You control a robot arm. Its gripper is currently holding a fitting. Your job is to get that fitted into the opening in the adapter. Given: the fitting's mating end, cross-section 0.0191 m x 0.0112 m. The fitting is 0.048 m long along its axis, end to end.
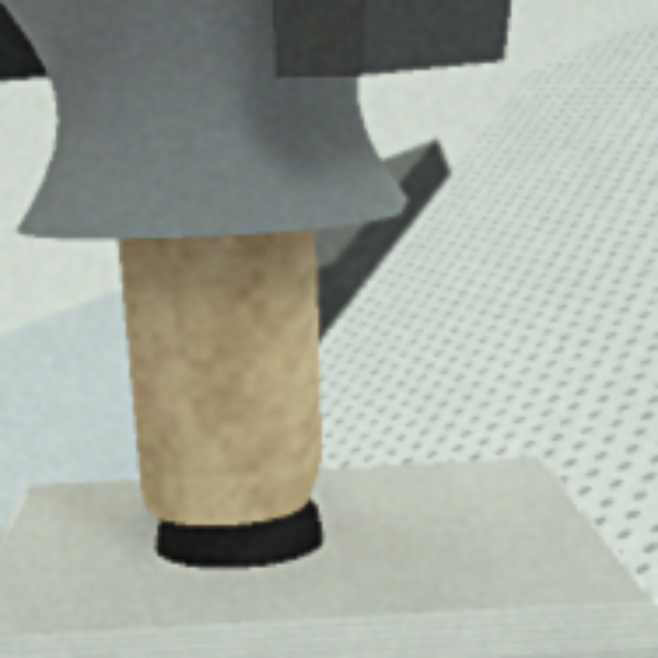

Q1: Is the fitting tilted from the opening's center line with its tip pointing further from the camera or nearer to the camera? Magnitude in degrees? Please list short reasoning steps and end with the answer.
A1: If it were straight, the fitting would be seen about 76° from end-on
It's seen about 76° from end-on
Its rear end leans 76 - 76 = 0°
Final answer: 0 degrees
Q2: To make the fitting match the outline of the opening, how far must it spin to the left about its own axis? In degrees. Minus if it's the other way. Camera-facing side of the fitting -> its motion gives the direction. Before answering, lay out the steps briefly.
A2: Across its tip, its midline runs from (160, 488) to (313, 486)
Matched to the opening, that would run from (158, 491) to (313, 483)
So it's rolled about 9° to the left
Final answer: -9
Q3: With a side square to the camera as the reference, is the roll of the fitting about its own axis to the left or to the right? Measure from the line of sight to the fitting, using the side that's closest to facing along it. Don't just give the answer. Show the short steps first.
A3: Across its tip, its midline runs from (160, 488) to (313, 486)
Square to the camera, that would run from (158, 492) to (313, 483)
So it's rolled about 9° to the left
Final answer: Left
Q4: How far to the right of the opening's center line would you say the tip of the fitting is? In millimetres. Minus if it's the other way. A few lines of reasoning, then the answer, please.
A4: Tip at (236, 487), opening at (239, 526)
Gap along the axis ≈ 2.7 mm
Pushed straight in, it lands at (238, 526)
Its miss has a component of 0.7 px to the left
Scale that way ≈ 14.42 px/mm
Offset = 0.7 / 14.42 = 0.0 mm
Final answer: 0.0
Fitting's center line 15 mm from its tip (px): (221, 252)
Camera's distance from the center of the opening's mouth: 10.3 cm
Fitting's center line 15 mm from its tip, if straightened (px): (221, 252)
